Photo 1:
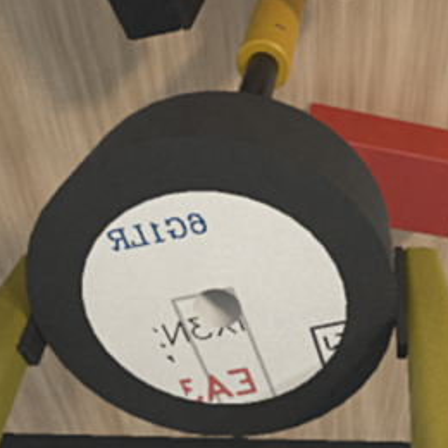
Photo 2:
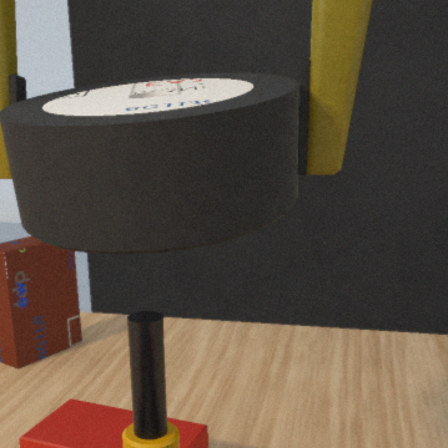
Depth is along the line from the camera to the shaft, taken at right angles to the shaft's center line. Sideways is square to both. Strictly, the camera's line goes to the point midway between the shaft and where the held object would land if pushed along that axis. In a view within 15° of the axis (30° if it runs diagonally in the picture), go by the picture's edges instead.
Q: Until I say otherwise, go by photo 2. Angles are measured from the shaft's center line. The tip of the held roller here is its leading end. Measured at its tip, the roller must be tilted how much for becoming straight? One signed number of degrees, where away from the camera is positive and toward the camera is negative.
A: -8.6°
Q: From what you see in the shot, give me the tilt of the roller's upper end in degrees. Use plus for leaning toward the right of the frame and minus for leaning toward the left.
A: -3.5°
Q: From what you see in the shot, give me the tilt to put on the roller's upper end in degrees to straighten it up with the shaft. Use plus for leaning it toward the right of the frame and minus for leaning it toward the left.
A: 3.5°
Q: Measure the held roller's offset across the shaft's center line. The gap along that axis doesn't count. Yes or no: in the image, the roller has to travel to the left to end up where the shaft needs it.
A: Yes
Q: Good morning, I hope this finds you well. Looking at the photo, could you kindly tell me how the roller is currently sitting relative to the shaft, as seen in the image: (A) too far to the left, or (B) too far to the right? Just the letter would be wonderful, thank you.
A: B
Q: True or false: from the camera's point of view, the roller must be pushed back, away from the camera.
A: False
